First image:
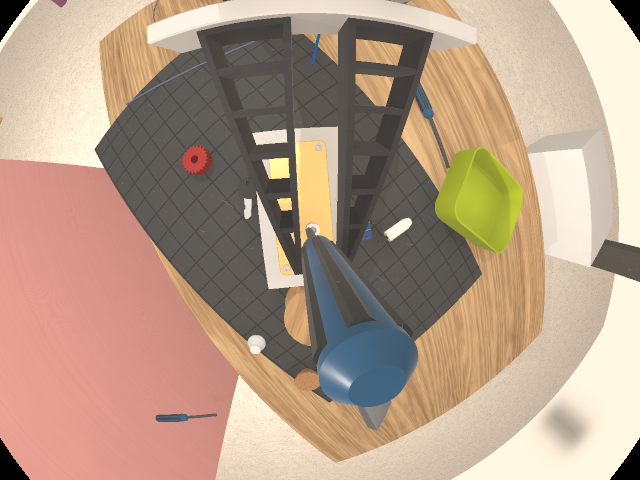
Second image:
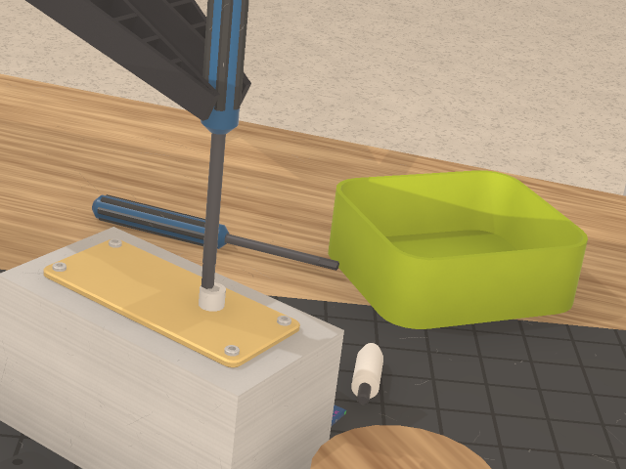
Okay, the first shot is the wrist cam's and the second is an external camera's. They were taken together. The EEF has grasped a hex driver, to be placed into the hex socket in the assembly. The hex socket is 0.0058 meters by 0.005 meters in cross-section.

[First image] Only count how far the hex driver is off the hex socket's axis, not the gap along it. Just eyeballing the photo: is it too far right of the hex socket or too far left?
It's too far left.
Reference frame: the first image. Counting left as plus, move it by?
-2.8 mm
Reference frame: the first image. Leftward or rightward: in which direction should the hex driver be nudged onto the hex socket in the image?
Rightward
